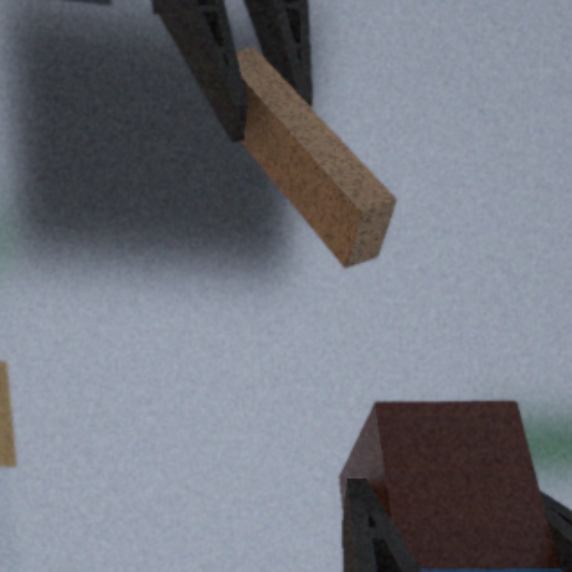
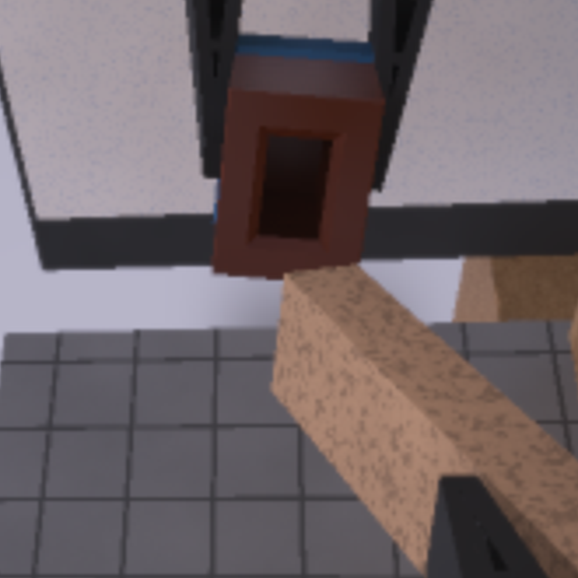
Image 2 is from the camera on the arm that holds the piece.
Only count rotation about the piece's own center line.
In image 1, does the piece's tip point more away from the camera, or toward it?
Toward
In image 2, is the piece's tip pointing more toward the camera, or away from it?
Away
